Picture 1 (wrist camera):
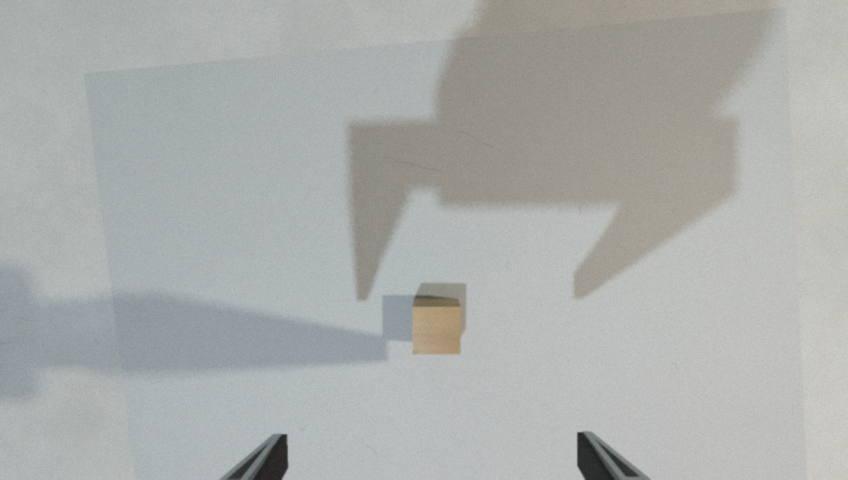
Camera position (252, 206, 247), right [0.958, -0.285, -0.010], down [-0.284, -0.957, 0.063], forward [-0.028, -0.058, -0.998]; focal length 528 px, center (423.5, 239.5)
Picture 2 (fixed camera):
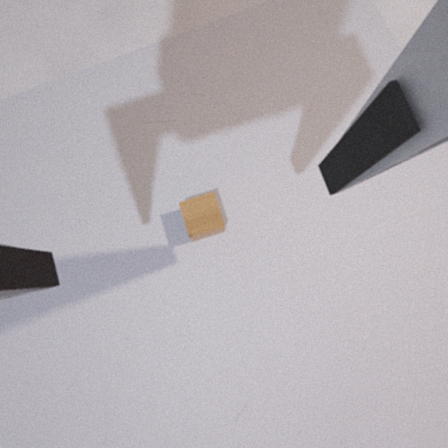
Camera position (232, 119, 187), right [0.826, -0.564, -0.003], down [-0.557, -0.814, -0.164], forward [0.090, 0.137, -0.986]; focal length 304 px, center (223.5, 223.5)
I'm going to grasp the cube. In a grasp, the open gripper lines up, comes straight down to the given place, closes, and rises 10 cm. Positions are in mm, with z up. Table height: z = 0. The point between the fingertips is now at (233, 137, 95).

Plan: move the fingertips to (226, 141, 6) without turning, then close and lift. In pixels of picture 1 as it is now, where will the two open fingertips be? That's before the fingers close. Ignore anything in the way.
(323, 358) and (507, 356)

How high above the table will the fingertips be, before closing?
6 mm

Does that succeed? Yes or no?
No

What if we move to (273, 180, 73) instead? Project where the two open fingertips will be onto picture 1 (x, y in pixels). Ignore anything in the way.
(382, 264) and (639, 261)

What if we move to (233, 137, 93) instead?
(290, 446) and (574, 444)
